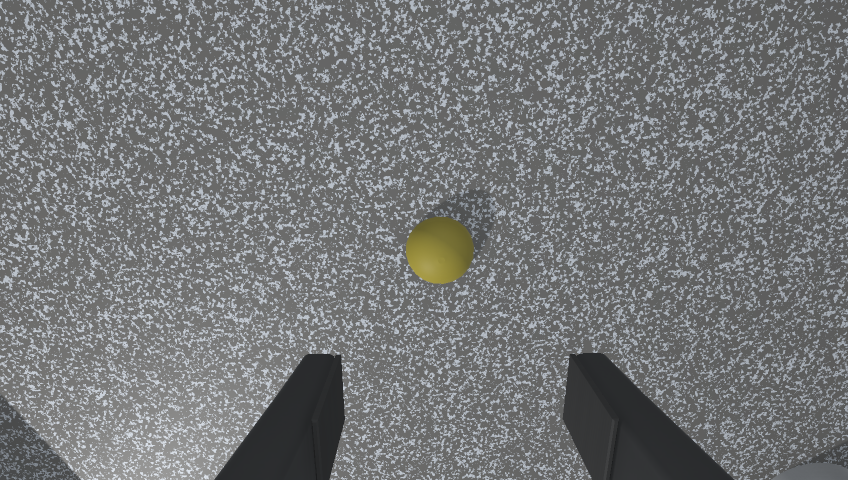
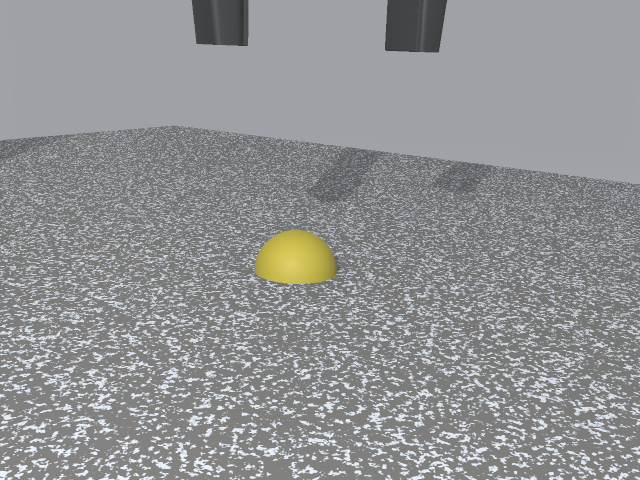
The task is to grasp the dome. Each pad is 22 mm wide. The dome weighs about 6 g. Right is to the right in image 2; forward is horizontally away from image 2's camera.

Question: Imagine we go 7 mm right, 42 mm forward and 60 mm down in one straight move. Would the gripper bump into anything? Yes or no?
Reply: No
